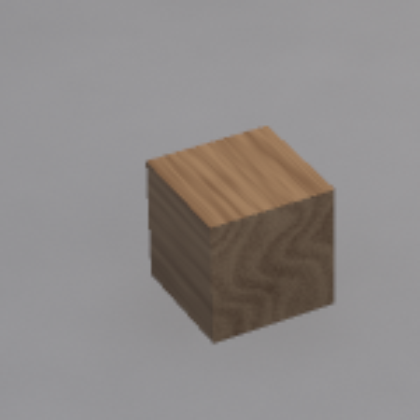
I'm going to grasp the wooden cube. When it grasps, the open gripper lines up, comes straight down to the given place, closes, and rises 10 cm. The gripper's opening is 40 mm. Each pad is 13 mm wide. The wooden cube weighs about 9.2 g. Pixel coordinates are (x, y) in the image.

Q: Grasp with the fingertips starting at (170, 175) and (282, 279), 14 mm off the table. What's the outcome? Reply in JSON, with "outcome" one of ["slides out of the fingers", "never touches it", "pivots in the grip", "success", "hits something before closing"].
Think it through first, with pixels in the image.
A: Way in: clear.
The fingers overlap it by 10 mm from their tips.
Width at the pads: 24 mm
Once gripped, the pads press on it head-on.
Weight: about 9.2 g
Center of mass: (240, 232), 3 mm horizontally from the middle of where it's gripped
The pads can hold that.
Answer: {"outcome": "success"}
